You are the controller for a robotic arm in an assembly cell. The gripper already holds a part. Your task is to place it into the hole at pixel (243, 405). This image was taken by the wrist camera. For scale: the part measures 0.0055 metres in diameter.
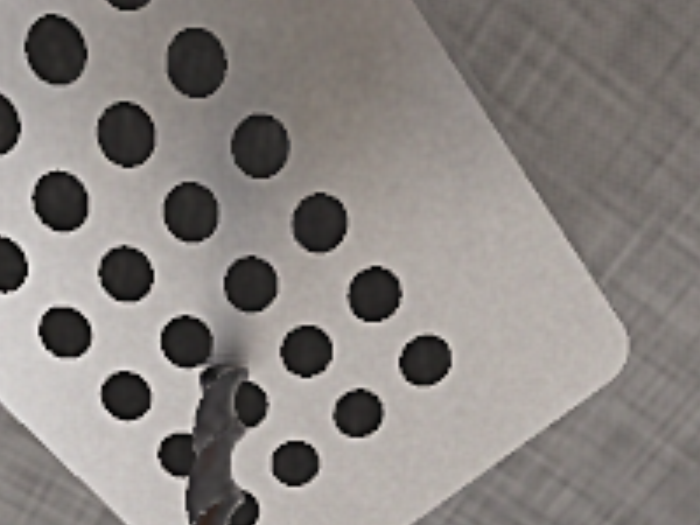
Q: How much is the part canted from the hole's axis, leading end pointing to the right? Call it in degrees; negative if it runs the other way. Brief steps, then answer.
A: Leading end at (224, 374)
20 mm back along its center line: (218, 461)
If it were straight, that would be at (219, 461)
The difference has a component of 1.5 px to the left
At about 10.39 px/mm, that's 1.5 / 10.39 = 0.1 mm
Its tail end leans asin(0.1 / 20) = 0° that way
Answer: 0
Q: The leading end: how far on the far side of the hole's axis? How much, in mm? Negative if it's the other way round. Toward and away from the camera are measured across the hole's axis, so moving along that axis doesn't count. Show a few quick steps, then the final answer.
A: Leading end at (224, 374), hole at (243, 405)
Gap along the axis ≈ 1.1 mm
Pushed straight in, it lands at (224, 370)
Its miss has a component of 33.4 px nearer to the camera
Scale that way ≈ 8.91 px/mm
Offset = 33.4 / 8.91 = 3.7 mm
Answer: -3.7
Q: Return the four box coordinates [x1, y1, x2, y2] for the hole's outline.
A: [217, 379, 268, 429]
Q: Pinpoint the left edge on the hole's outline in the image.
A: (217, 403)
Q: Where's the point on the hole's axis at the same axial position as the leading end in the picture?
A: (242, 409)
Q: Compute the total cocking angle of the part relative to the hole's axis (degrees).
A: 0
